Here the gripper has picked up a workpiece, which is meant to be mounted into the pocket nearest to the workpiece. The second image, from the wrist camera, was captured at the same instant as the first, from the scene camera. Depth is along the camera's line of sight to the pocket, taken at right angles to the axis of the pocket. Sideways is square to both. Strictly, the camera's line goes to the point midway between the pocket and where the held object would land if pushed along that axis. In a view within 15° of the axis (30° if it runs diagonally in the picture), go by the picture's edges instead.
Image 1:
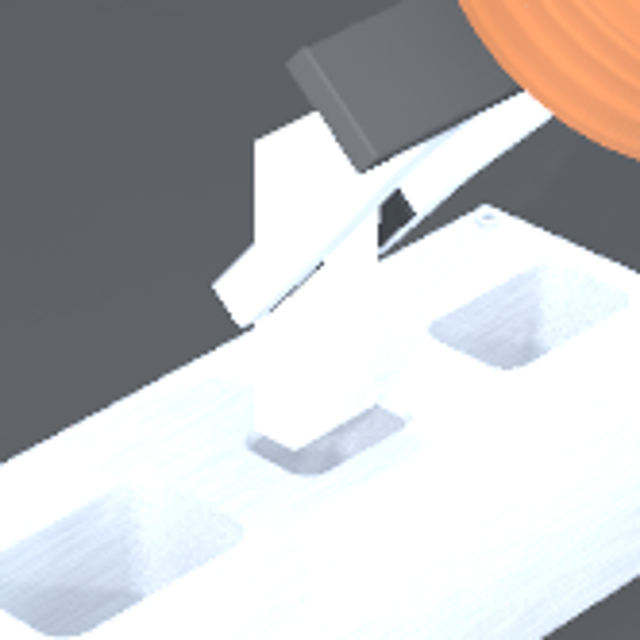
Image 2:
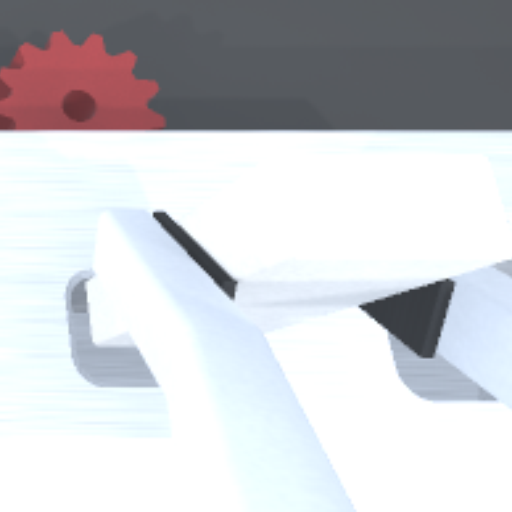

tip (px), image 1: (315, 417)
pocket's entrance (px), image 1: (328, 428)
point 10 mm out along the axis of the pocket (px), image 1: (329, 384)
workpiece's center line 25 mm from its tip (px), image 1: (316, 302)
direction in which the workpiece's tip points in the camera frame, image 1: [0.02, 0.79, 0.62]
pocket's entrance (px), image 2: (161, 326)
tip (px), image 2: (155, 312)
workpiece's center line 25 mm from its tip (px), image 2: (225, 280)
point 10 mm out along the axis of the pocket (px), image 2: (186, 316)
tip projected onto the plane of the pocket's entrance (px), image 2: (149, 315)
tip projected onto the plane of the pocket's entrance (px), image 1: (315, 428)
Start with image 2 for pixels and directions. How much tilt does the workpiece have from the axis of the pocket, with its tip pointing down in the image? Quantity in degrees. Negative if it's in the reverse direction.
0
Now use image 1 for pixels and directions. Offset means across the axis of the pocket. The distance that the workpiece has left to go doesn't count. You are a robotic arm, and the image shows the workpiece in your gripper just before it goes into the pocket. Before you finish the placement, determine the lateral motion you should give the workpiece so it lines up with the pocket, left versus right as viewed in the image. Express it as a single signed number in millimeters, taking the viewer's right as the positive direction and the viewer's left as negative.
+2.6 mm
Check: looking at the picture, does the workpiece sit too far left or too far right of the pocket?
Too far left
